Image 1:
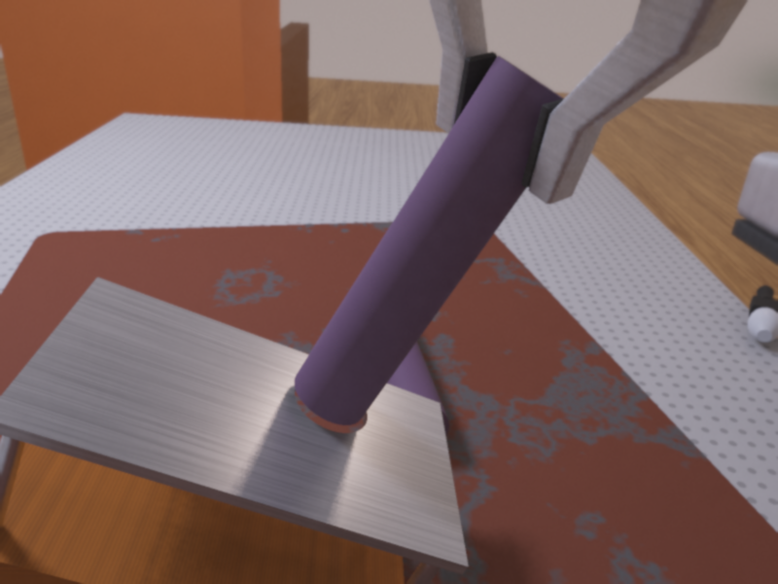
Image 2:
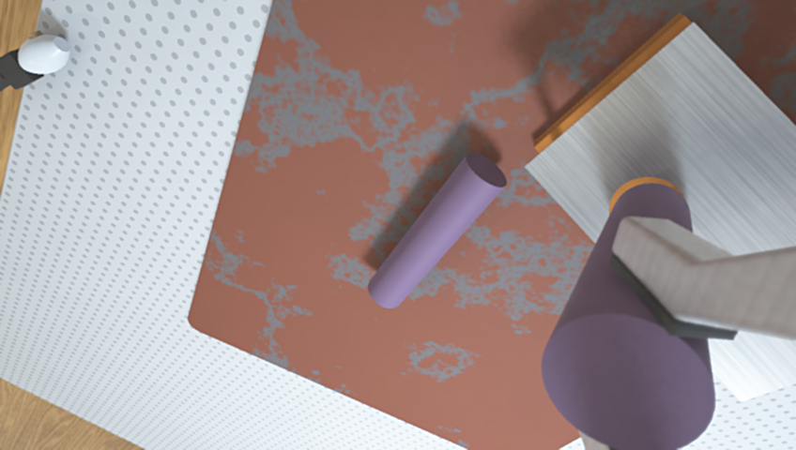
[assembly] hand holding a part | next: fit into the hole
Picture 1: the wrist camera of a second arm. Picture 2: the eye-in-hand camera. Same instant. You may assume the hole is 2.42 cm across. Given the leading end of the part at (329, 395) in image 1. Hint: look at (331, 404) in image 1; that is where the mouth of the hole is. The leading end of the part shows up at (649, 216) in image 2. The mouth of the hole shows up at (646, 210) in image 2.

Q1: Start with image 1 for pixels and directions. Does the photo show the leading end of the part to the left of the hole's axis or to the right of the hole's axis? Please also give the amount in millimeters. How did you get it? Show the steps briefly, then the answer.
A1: Tip at (329, 395), hole at (331, 404)
Gap along the axis ≈ 2.6 mm
Pushed straight in, it lands at (326, 401)
Its miss has a component of 6.0 px to the left
Scale that way ≈ 3.27 px/mm
Offset = 6.0 / 3.27 = 1.8 mm
So: left, 1.8 mm
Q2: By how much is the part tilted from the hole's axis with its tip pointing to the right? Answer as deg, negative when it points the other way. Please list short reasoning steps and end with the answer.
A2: Tip at (329, 395)
50 mm back along its center line: (416, 266)
If it were straight, that would be at (401, 259)
The difference has a component of 16.6 px to the right
At about 3.68 px/mm, that's 16.6 / 3.68 = 4.5 mm
Its back end leans asin(4.5 / 50) = 5° that way, so its tip points to the left
So: -5
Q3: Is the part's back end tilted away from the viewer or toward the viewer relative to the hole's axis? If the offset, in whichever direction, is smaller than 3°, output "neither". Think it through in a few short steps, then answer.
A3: Tip at (329, 395)
50 mm back along its center line: (416, 266)
If it were straight, that would be at (401, 259)
The difference has a component of 1.5 px away from the viewer
At about 1.31 px/mm, that's 1.5 / 1.31 = 1.1 mm
Its back end leans asin(1.1 / 50) = 1° that way, so its tip points toward the viewer
So: neither
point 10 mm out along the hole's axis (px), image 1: (344, 379)
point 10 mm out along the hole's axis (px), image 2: (646, 219)
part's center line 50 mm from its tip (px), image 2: (641, 263)
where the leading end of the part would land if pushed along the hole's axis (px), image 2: (649, 214)
